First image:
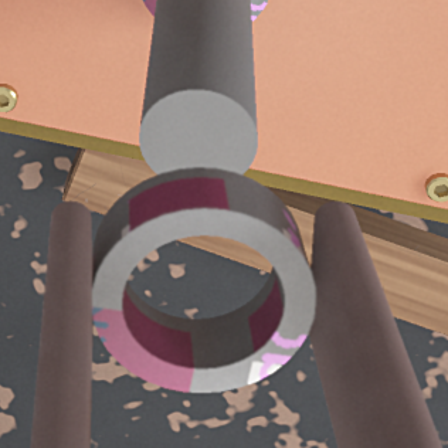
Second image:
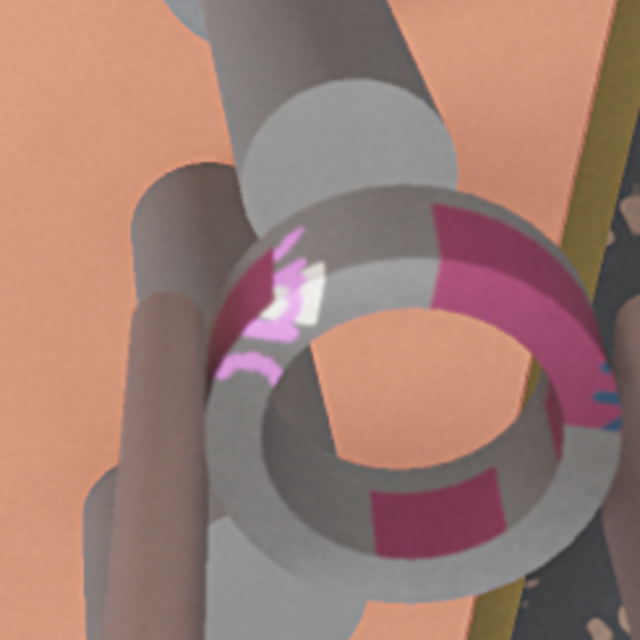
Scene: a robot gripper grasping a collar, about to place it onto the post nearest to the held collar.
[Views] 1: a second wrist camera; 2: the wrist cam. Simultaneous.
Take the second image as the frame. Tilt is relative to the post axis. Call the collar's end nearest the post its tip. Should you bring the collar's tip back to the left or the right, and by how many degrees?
The left, 6.6°
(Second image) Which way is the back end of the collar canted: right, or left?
It's canted left.
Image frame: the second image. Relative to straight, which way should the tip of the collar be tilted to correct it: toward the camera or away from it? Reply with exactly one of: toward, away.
away
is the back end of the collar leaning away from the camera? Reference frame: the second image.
yes
